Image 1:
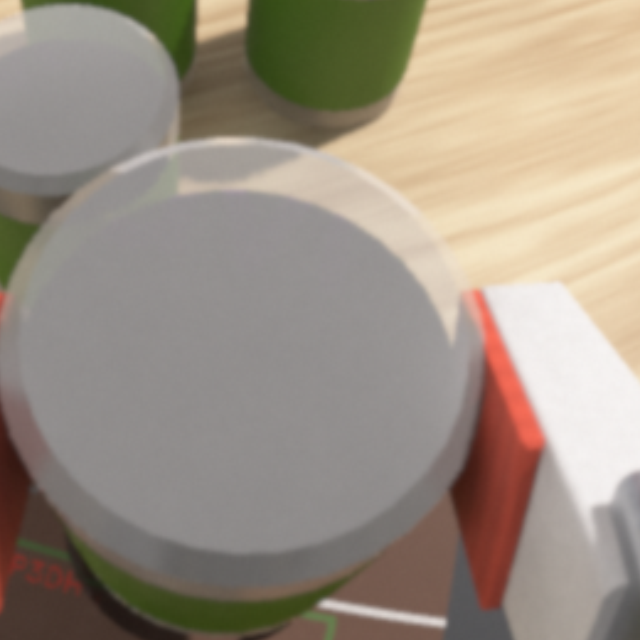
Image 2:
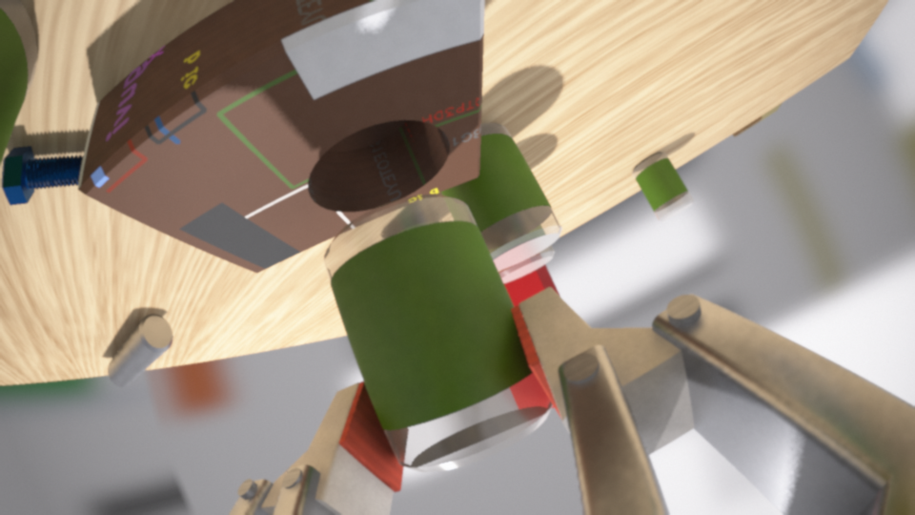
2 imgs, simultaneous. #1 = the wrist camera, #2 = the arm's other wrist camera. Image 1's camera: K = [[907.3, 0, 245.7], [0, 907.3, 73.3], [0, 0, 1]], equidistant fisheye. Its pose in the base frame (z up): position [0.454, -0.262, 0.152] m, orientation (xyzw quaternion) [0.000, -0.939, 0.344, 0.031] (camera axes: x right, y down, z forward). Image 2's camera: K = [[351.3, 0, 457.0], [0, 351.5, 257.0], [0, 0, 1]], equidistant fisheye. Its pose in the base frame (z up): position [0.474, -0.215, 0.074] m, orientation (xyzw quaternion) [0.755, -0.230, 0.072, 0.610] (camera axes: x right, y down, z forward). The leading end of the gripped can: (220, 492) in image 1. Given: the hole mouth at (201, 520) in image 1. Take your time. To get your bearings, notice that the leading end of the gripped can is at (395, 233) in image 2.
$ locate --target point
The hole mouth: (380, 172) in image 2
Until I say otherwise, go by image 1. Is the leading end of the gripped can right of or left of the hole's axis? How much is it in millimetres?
2.0 mm right
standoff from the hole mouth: 16.8 mm
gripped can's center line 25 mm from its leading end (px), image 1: (230, 433)
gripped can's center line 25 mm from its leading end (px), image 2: (434, 333)

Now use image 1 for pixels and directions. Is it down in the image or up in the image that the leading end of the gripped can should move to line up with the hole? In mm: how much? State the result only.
0.0 mm

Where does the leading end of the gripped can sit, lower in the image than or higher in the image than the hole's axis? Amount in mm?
0.0 mm
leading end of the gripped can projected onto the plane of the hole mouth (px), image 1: (216, 520)
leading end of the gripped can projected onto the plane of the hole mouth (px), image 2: (374, 176)
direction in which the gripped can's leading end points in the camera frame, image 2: [-0.38, -0.89, 0.25]

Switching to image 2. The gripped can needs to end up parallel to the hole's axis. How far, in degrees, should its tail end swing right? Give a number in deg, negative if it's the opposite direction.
0
